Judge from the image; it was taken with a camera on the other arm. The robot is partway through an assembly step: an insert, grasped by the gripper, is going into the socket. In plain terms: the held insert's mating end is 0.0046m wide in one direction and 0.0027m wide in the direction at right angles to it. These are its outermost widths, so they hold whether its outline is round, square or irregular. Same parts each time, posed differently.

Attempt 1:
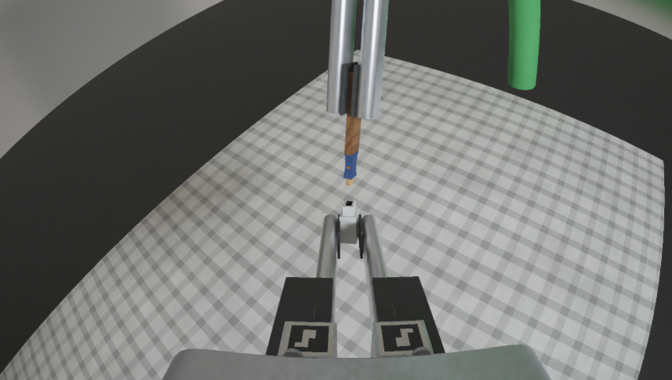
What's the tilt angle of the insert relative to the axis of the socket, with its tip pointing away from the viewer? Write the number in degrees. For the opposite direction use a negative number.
-1.0
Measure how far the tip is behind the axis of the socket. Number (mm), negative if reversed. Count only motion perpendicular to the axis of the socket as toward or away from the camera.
2.0
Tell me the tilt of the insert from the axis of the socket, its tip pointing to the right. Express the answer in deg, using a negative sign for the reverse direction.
-4.9
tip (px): (349, 184)
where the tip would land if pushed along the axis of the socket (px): (349, 201)
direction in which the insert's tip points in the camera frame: [-0.06, 0.90, 0.44]

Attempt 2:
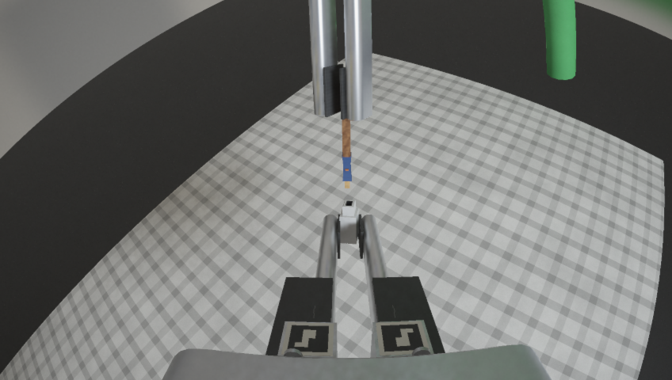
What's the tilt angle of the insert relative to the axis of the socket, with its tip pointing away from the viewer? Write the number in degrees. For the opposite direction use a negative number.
-4.5
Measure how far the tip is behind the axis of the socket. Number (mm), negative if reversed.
1.8
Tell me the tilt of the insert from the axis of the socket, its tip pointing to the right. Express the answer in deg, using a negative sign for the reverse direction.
-0.4
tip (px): (347, 186)
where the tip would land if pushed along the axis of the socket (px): (347, 201)
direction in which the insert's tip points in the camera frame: [0.02, 0.92, 0.39]

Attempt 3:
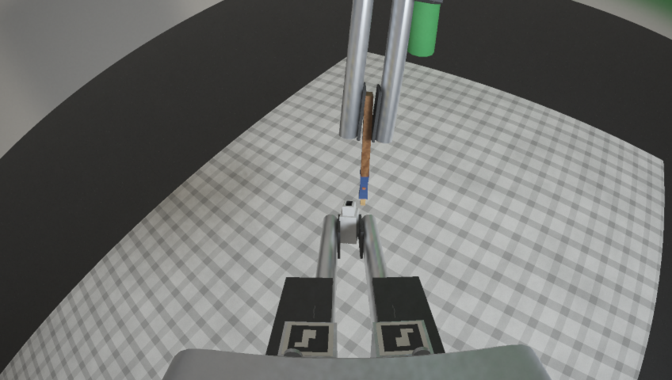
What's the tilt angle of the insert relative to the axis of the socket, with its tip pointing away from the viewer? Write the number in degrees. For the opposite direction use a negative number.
0.7
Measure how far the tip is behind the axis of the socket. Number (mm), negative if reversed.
-1.1
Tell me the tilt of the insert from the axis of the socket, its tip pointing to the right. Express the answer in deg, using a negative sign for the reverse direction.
-3.0
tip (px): (362, 203)
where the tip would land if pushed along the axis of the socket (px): (362, 204)
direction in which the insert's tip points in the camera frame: [-0.02, 0.88, 0.47]
